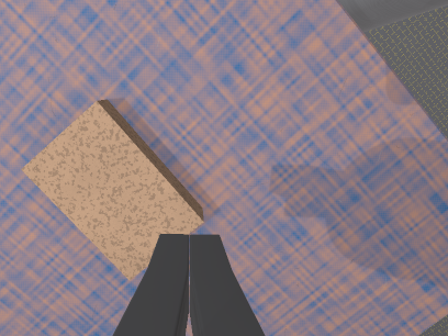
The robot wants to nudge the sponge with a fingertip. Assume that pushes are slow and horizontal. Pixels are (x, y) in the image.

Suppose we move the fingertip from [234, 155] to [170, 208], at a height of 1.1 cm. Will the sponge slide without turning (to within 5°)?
No.

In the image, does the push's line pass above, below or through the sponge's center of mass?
Below it

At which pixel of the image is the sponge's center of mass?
[118, 190]

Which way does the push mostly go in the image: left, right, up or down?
left
